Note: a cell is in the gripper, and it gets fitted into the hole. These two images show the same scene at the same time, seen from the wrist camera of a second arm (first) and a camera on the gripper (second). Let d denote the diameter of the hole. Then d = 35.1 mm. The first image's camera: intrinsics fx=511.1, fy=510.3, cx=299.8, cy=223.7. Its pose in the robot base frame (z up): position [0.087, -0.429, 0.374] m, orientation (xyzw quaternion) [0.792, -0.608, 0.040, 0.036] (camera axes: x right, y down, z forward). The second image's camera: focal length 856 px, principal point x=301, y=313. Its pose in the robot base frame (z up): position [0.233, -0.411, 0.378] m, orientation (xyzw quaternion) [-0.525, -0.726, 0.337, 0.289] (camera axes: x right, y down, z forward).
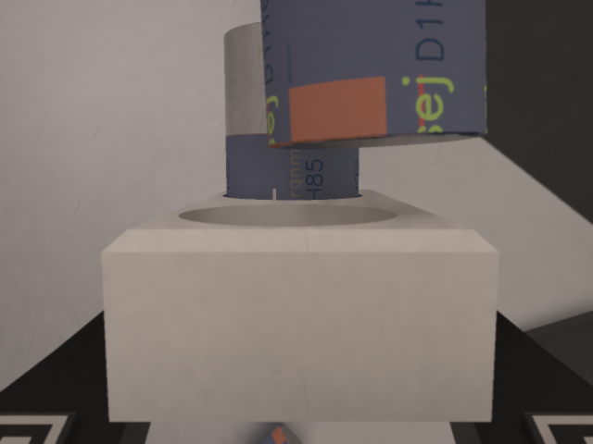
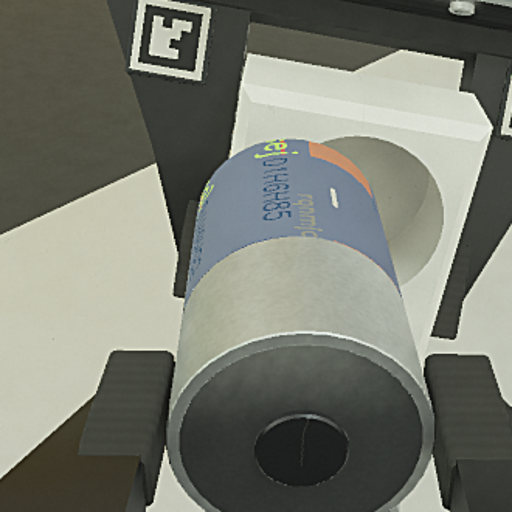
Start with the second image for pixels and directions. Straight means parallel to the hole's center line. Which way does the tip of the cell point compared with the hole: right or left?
Left
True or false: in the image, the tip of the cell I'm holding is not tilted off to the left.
False
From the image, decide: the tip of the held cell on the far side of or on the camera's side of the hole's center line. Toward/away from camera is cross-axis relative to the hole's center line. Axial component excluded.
Camera's side
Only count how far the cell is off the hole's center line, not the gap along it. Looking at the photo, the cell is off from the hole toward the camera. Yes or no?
Yes
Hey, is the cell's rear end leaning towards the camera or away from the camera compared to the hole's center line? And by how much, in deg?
Away, 1.4°
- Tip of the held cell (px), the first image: x=374, y=143
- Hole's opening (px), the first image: x=288, y=213
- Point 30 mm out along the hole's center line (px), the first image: x=288, y=21
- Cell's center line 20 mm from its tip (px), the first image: x=369, y=10
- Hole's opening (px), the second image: x=354, y=222
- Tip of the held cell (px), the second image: x=287, y=224
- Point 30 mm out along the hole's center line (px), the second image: x=362, y=298
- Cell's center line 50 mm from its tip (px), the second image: x=298, y=391
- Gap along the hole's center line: 11.1 mm
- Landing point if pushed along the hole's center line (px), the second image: x=288, y=200
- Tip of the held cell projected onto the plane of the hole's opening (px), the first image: x=372, y=214
